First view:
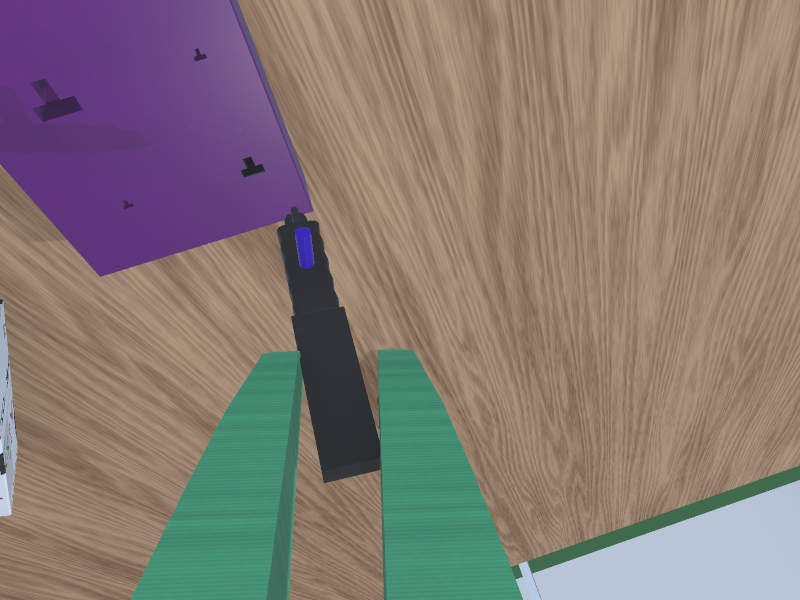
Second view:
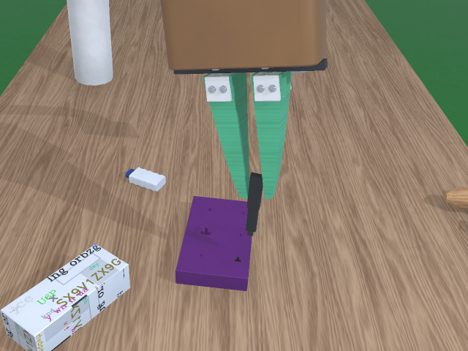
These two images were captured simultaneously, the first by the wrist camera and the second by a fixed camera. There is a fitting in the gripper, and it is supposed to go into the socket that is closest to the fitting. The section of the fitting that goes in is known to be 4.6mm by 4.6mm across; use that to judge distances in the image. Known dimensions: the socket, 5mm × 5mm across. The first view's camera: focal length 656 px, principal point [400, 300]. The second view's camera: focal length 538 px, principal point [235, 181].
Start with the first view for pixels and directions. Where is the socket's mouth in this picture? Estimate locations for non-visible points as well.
[250, 166]

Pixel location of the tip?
[293, 211]

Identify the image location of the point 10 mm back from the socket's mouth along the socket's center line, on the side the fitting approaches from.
[256, 195]

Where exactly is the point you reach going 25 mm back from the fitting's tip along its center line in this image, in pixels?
[315, 305]

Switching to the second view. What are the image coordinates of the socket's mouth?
[237, 259]

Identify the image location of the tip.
[250, 234]

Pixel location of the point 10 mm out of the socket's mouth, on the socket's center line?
[238, 250]

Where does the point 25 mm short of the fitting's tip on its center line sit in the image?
[253, 210]

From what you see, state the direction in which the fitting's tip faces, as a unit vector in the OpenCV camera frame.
[-0.07, 0.81, 0.58]

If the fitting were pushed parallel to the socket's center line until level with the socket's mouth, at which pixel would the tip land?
[248, 256]

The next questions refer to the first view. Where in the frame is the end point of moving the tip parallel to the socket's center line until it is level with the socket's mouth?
[277, 141]

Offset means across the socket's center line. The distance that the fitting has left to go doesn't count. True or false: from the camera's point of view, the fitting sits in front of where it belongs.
True

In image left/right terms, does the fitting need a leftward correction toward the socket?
Yes

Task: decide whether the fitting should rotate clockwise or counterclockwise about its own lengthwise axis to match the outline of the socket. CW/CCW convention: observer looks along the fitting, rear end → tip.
Counterclockwise
